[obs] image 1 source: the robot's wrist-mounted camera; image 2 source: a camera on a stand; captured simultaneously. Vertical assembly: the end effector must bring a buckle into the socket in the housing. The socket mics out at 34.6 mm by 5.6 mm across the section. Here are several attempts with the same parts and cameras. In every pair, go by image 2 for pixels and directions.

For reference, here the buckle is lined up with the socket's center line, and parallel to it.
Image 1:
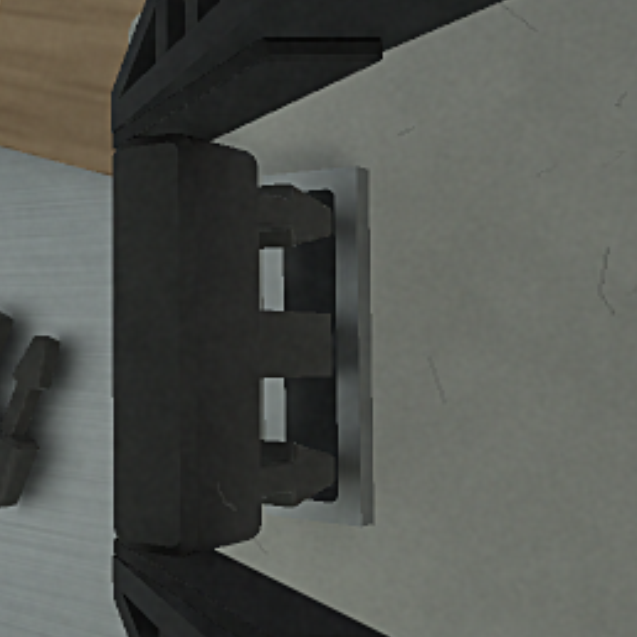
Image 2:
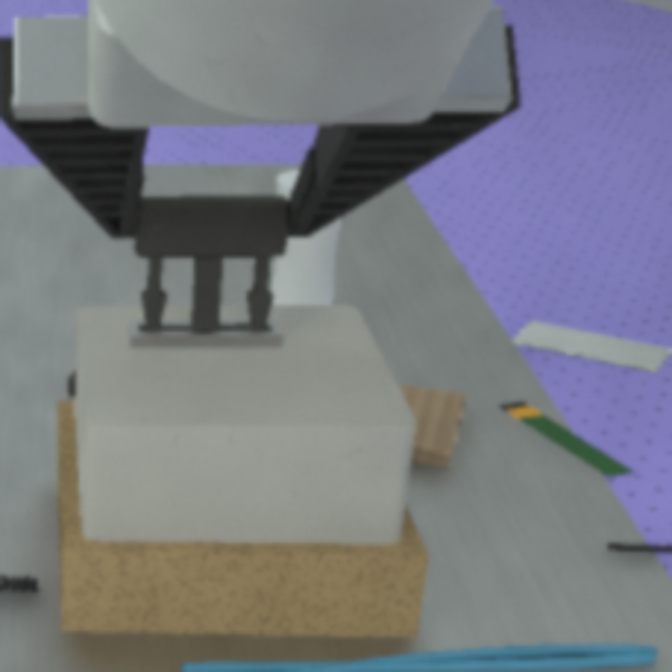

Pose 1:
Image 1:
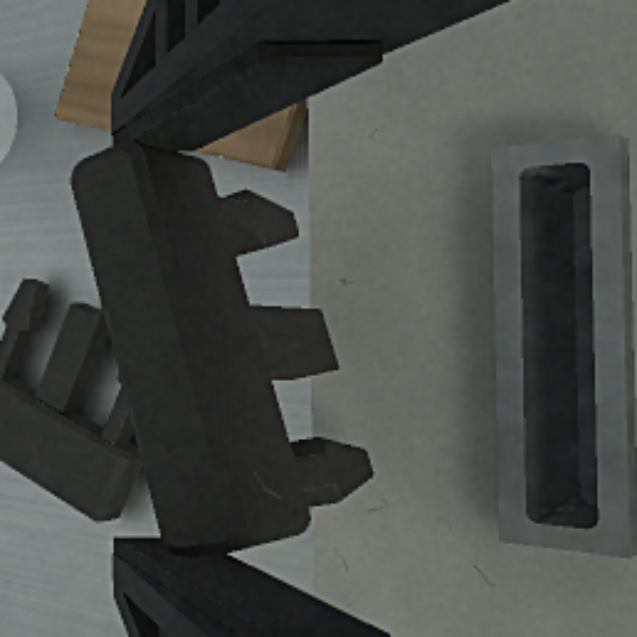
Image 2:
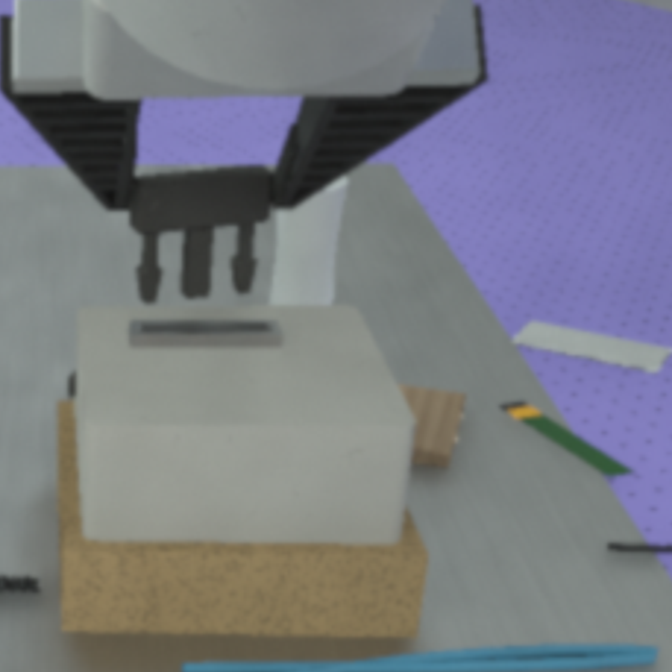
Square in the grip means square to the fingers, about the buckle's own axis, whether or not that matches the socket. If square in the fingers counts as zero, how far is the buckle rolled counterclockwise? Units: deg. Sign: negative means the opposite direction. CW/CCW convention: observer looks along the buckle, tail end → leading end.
15

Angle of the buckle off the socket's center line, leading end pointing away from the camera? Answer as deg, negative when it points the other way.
0

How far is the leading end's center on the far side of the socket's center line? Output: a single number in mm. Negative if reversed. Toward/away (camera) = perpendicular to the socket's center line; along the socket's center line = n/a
22

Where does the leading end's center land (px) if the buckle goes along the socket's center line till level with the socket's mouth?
[195, 296]

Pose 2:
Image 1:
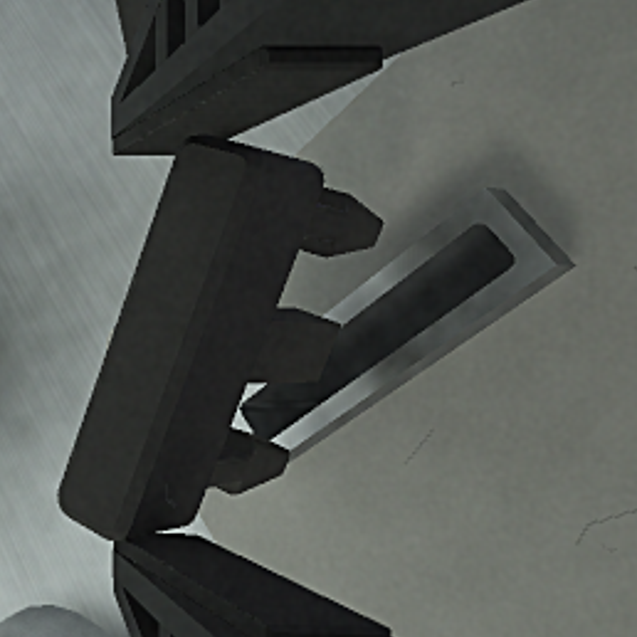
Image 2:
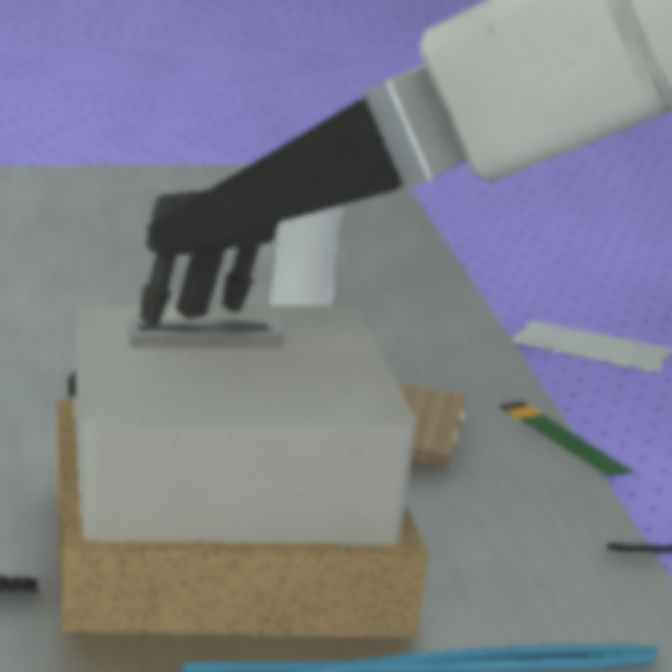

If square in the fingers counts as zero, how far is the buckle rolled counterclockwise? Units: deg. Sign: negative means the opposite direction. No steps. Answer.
-21

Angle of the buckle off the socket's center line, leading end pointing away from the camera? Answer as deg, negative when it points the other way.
5

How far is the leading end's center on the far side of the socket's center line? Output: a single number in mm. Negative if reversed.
2

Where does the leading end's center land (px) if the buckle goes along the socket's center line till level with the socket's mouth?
[190, 324]

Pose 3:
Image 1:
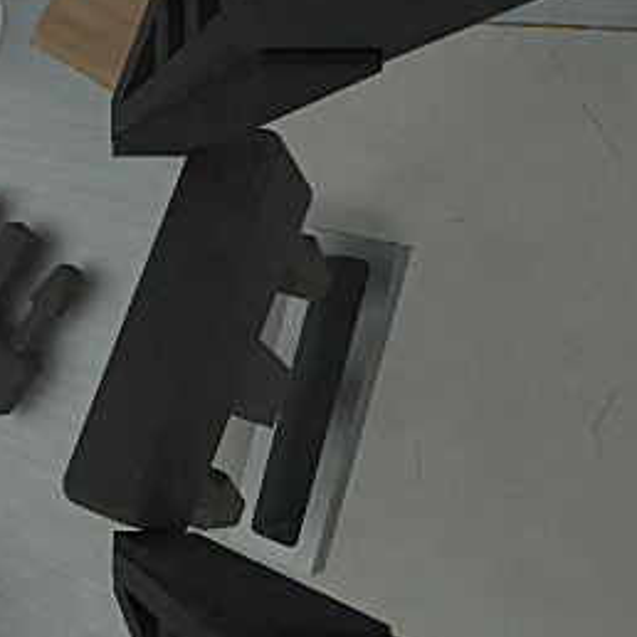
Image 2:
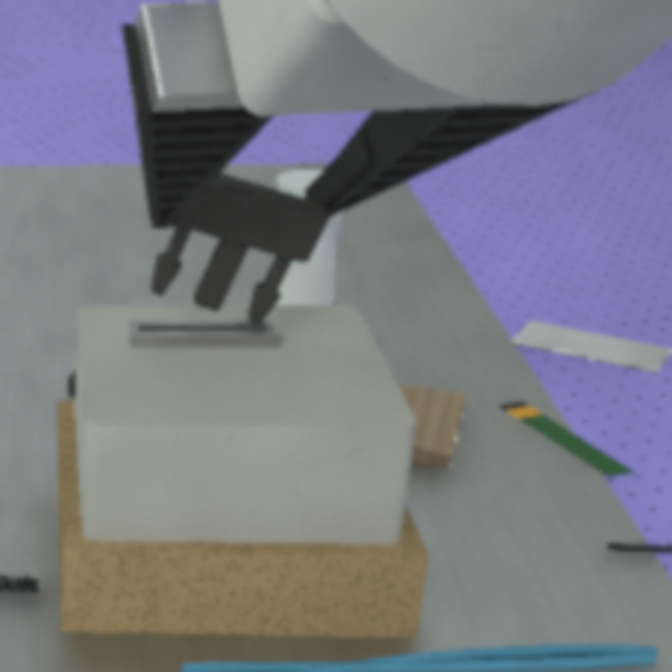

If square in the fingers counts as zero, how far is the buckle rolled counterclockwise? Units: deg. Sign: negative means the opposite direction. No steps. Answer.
-16

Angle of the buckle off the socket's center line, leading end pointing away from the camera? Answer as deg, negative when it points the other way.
5

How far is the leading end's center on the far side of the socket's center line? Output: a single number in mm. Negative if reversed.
3

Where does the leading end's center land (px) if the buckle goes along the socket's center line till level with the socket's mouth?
[204, 323]
